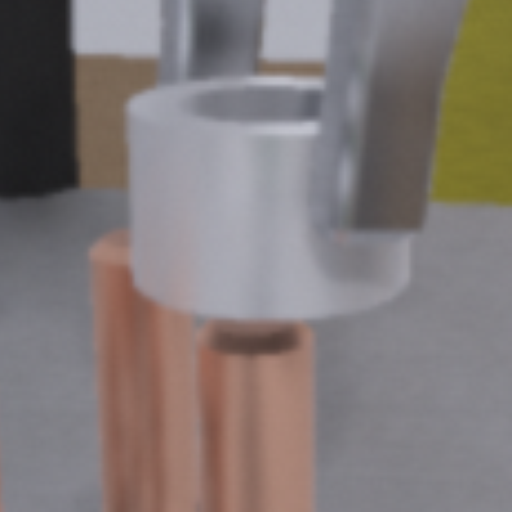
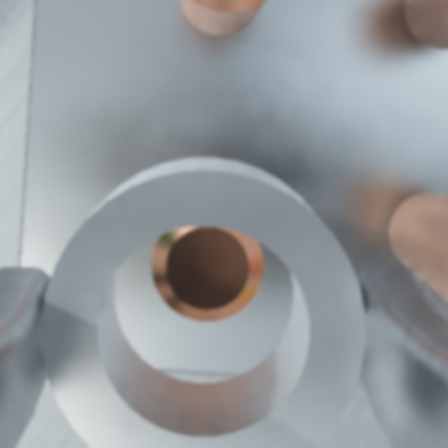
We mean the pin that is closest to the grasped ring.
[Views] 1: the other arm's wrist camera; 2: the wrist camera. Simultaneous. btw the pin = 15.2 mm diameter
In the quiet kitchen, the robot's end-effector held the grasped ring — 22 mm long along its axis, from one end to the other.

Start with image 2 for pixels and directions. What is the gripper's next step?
It's lined up and straight, so slide it straight on.
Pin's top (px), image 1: [254, 320]
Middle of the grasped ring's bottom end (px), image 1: [271, 276]
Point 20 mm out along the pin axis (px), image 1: [251, 165]
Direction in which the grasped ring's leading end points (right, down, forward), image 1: [-0.01, 0.95, 0.32]
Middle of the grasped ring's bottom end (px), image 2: [203, 293]
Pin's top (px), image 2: [207, 268]
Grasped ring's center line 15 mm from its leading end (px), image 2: [203, 318]
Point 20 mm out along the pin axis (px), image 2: [208, 296]
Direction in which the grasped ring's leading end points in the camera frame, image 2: [0.00, -0.03, 1.00]
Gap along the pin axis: 5.6 mm
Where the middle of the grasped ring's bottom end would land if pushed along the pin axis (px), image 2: [203, 286]
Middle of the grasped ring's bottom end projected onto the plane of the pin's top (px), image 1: [272, 318]
